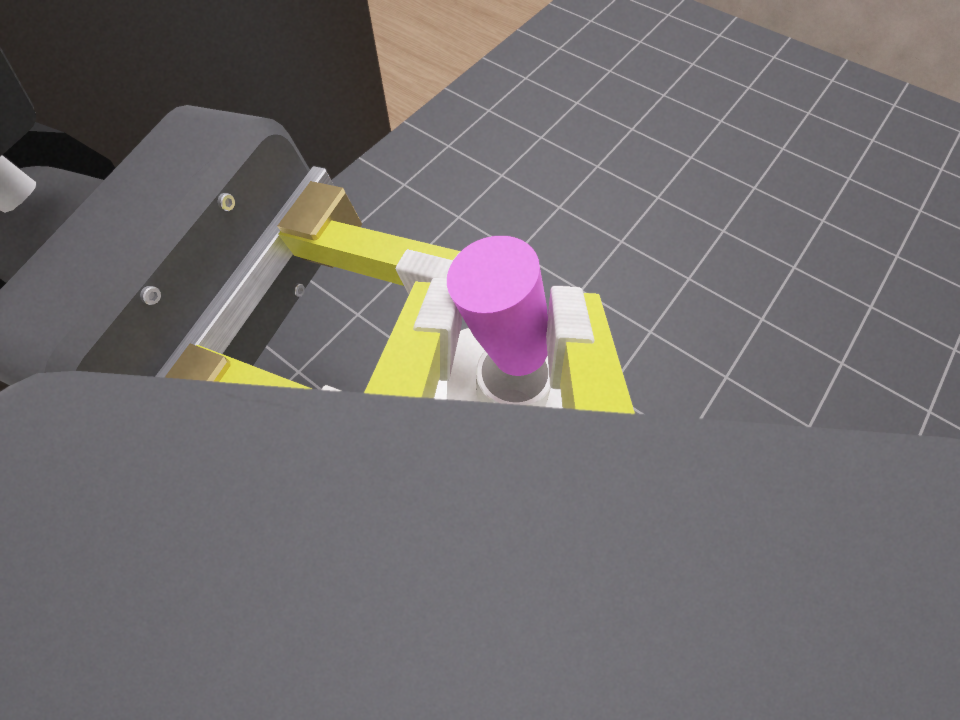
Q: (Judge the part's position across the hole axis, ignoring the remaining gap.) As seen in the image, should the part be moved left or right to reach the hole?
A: Left

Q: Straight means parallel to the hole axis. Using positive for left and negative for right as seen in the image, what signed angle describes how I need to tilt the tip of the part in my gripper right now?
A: 14°
